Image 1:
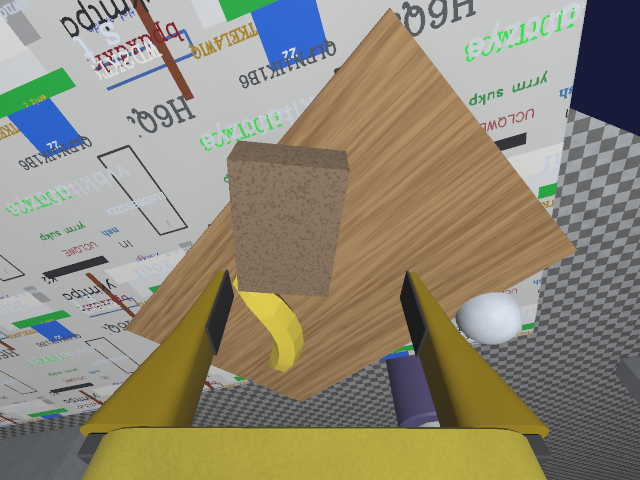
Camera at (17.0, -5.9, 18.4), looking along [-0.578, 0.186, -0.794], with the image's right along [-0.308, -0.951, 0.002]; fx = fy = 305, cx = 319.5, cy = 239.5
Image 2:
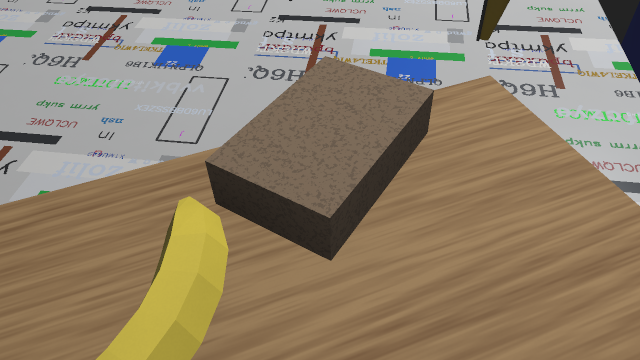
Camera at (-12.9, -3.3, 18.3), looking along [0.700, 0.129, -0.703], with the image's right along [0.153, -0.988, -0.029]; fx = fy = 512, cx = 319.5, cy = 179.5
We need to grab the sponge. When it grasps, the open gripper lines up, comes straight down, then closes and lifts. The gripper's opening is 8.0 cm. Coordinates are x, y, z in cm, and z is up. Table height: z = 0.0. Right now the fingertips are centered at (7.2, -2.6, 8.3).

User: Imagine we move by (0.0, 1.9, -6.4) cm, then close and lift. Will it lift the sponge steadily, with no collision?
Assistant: Yes.

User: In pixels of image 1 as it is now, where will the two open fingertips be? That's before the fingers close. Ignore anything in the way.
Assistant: (227, 218) and (351, 219)

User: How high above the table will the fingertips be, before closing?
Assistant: 1.9 cm
